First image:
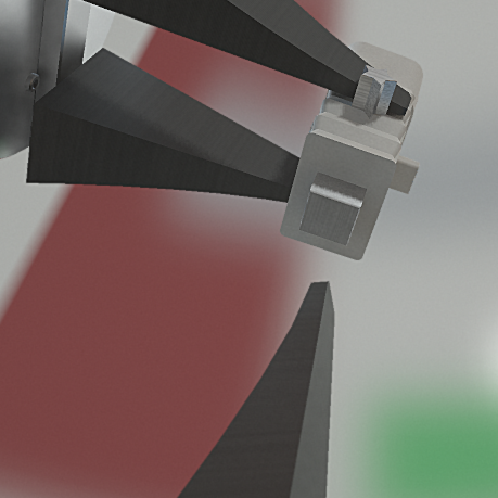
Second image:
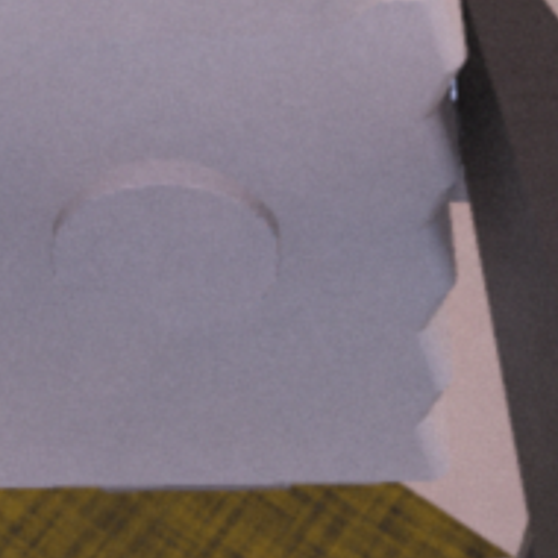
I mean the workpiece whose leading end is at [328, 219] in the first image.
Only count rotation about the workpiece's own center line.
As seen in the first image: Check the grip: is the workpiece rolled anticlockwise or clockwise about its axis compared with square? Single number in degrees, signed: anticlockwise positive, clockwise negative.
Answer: 4

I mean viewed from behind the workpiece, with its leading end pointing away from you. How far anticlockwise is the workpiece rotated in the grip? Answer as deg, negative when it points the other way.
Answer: -4

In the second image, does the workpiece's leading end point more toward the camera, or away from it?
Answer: Away

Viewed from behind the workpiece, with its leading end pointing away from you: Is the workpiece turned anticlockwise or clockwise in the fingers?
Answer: Clockwise

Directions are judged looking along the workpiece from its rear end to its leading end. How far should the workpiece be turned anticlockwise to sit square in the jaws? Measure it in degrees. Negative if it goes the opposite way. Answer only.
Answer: 4
